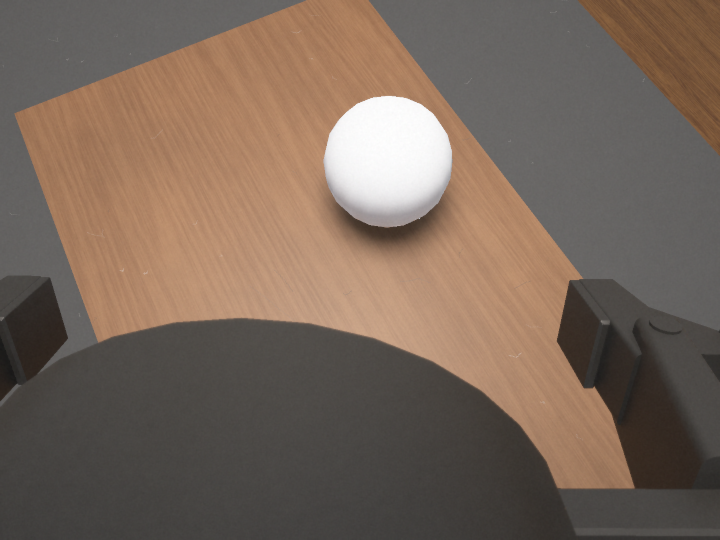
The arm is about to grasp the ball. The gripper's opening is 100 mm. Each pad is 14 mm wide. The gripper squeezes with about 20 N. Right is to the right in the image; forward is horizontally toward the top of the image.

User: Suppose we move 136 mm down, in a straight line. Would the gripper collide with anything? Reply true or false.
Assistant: false

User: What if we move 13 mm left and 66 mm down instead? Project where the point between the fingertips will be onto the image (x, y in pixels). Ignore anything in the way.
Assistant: (287, 376)

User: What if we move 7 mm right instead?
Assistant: (344, 309)

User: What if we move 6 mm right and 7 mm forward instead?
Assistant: (341, 275)

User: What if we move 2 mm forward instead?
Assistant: (311, 301)

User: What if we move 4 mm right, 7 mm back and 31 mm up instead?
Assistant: (322, 286)

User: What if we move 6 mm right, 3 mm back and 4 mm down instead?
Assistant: (344, 328)
